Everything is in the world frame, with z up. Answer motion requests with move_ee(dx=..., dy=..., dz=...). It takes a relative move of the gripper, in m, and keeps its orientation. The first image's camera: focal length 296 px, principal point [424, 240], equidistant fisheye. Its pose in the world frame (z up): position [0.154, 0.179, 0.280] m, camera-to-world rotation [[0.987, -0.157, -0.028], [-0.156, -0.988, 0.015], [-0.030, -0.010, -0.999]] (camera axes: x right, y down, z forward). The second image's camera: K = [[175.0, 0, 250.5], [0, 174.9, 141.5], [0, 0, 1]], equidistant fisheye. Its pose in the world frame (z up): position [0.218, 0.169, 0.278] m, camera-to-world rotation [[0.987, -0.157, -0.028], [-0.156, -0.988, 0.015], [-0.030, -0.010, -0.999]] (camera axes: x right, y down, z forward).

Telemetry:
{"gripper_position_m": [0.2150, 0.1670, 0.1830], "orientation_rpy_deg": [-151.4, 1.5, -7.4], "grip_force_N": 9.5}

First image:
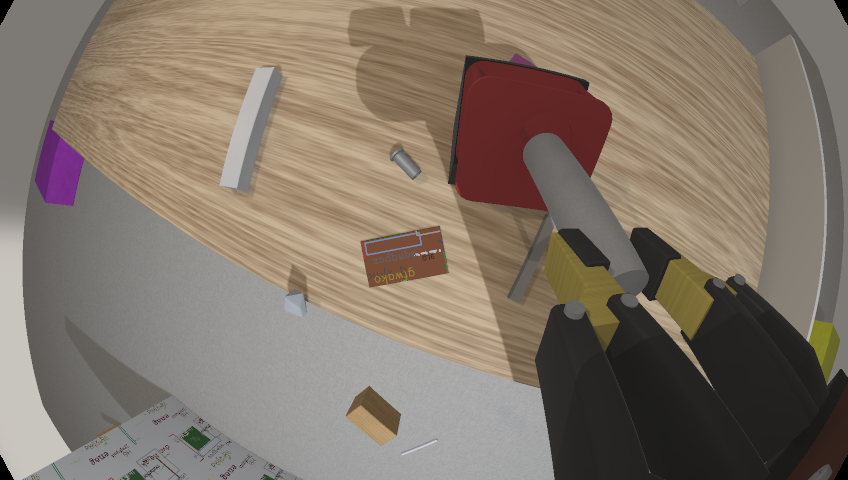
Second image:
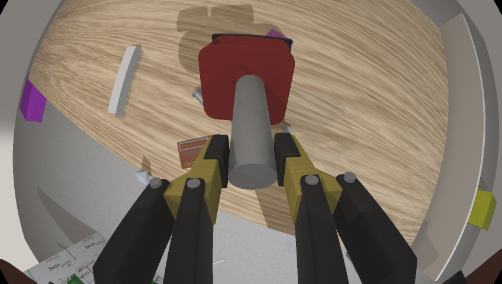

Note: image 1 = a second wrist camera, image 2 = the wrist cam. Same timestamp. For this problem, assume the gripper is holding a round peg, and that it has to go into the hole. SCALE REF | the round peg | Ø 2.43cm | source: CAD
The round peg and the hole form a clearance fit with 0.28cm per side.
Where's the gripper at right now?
[0.2150, 0.1670, 0.1830]
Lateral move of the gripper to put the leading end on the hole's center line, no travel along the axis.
move_ee(dx=0.0010, dy=0.0053, dz=0.0055)
